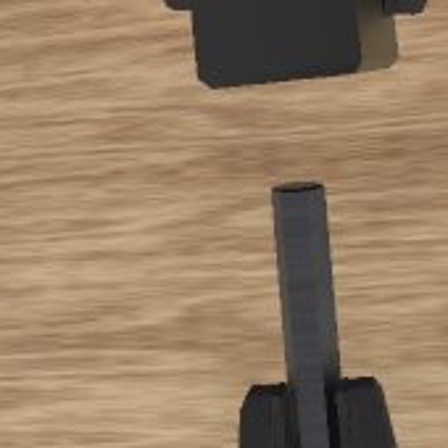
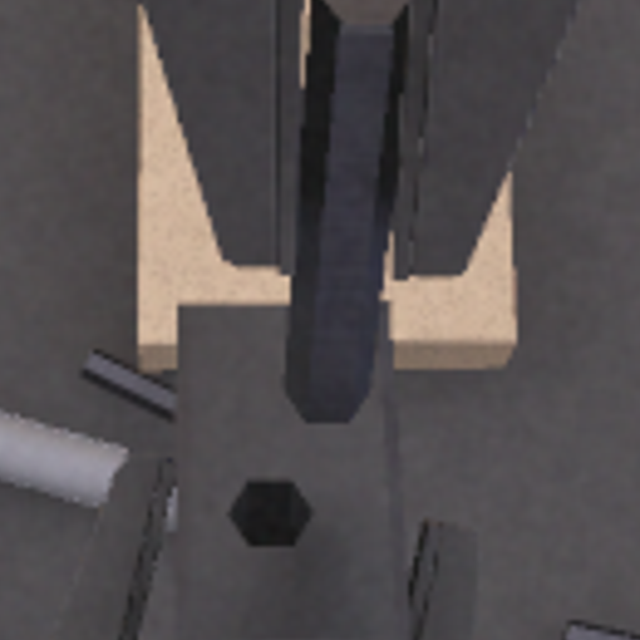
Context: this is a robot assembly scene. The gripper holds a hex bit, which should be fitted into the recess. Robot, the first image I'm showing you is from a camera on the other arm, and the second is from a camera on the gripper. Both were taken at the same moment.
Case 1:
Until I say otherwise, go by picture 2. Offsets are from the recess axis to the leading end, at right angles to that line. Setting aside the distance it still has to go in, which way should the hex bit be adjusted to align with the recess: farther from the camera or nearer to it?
Nearer
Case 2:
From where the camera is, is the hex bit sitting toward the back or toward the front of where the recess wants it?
back
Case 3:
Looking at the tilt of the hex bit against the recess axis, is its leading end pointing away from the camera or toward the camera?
toward
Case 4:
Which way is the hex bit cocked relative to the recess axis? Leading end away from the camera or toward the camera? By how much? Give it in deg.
toward, 2°
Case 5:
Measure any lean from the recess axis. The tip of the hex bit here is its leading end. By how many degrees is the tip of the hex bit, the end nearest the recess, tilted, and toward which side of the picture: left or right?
2° to the left
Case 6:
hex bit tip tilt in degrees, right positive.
-2
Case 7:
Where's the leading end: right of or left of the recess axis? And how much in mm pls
right, 3.8 mm
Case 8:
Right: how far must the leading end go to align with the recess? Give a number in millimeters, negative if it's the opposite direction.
-3.8
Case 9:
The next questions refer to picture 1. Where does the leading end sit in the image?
(297, 185)
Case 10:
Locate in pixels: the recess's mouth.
(315, 77)
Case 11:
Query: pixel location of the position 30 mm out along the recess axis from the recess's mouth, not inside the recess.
(346, 359)
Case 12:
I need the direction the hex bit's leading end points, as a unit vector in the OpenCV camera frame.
[-0.09, -0.99, 0.08]
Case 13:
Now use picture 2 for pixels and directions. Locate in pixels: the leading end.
(326, 394)
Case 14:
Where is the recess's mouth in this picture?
(270, 512)
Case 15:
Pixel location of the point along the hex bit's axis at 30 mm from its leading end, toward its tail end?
(352, 122)
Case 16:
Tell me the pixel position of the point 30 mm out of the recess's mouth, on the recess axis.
(271, 290)
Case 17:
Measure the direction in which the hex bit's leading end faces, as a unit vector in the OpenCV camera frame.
[-0.05, 0.63, 0.78]
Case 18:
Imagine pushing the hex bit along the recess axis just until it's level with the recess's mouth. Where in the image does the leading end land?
(322, 473)
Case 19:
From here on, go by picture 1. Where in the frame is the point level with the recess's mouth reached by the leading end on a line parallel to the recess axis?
(286, 80)
